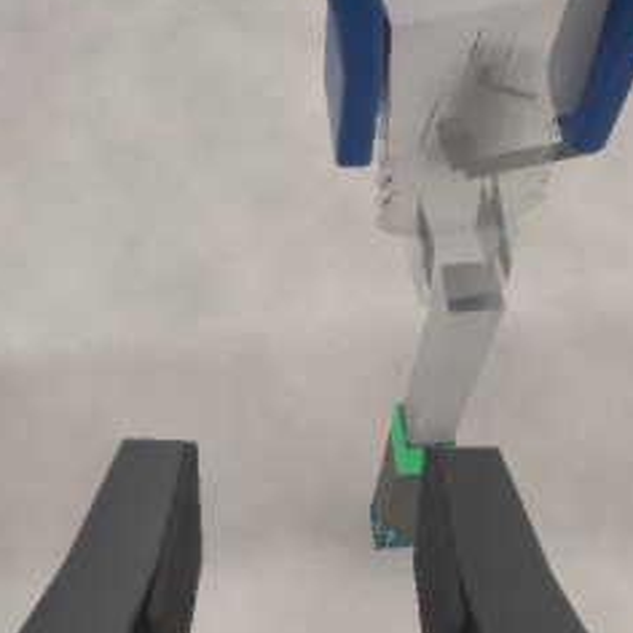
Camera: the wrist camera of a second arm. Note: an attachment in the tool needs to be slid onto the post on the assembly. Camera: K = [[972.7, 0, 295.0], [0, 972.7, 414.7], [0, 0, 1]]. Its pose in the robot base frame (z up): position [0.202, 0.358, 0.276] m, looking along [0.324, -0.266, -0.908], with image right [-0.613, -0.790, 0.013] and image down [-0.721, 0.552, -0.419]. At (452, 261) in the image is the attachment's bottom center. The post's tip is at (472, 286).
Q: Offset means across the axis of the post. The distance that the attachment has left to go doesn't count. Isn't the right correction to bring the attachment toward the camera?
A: Yes
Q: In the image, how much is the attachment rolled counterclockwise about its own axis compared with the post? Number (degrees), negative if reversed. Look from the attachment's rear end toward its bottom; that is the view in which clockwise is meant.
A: 5
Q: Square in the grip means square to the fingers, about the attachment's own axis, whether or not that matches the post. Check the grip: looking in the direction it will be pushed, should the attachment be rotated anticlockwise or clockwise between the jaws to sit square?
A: It should be rotated clockwise between the jaws.
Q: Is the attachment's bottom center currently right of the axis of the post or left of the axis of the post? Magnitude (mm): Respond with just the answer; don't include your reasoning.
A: Left, 4 mm
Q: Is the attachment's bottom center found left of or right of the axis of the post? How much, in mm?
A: Left, 4 mm
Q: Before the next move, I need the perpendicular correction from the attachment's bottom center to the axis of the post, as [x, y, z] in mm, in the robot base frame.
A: [-4.8, -0.9, 0.0]
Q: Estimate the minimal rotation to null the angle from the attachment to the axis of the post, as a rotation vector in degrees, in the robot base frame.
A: [4, -3, 0]
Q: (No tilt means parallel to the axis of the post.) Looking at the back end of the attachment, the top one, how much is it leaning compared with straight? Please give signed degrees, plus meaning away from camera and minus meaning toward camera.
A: -2°
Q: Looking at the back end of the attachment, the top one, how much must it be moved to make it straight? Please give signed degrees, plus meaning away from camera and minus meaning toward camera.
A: +2°
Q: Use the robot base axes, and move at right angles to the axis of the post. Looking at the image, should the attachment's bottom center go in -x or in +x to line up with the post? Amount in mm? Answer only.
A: -x, 5 mm
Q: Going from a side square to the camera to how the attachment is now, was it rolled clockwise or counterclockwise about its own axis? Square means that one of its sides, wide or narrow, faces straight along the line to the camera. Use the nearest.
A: Counterclockwise
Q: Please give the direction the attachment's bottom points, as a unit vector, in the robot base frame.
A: [-0.05, -0.07, -1.00]
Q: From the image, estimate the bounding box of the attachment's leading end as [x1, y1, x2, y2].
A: [399, 216, 508, 307]
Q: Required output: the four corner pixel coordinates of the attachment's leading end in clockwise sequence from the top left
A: (399, 234), (484, 216), (508, 289), (420, 307)
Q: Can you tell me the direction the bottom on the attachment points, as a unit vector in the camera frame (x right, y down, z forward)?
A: [0.07, 0.41, 0.91]
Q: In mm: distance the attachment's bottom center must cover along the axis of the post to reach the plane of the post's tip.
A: 3 mm
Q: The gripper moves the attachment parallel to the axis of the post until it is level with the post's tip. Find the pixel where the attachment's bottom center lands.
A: (450, 270)
